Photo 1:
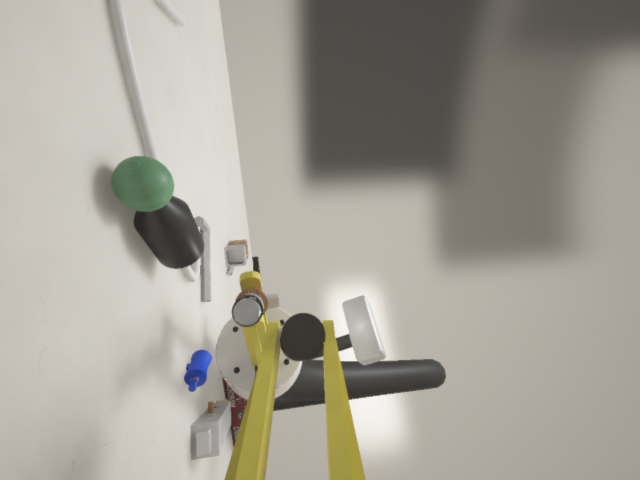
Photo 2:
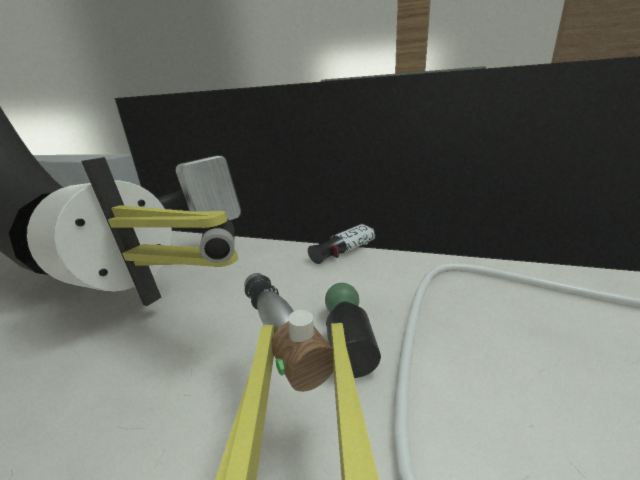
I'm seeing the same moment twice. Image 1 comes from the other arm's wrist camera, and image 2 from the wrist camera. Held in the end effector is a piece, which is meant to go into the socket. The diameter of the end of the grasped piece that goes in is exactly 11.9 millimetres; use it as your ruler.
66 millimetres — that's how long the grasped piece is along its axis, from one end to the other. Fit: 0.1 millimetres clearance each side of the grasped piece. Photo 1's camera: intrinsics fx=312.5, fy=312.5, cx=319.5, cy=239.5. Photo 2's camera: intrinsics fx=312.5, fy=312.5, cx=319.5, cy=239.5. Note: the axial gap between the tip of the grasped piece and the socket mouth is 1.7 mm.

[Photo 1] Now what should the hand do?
Swing the piece's tail end 3 degrees right and 15 degrees down in the image, pivoting on its leading end. Shift the piece 23.6 mm right and 12.5 mm down in the image. Then push it straight in.
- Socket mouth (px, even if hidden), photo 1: (298, 341)
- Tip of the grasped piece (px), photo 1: (246, 312)
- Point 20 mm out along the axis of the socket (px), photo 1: (296, 345)
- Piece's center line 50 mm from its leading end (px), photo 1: (251, 304)
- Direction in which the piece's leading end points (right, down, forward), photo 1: [0.17, -0.13, -0.98]
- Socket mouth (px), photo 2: (217, 248)
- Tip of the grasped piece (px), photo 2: (254, 282)
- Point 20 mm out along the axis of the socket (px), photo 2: (215, 268)
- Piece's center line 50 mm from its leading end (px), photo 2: (295, 341)
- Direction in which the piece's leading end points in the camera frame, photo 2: [-0.49, -0.37, 0.79]
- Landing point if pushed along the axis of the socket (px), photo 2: (254, 280)
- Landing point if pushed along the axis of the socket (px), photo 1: (246, 311)
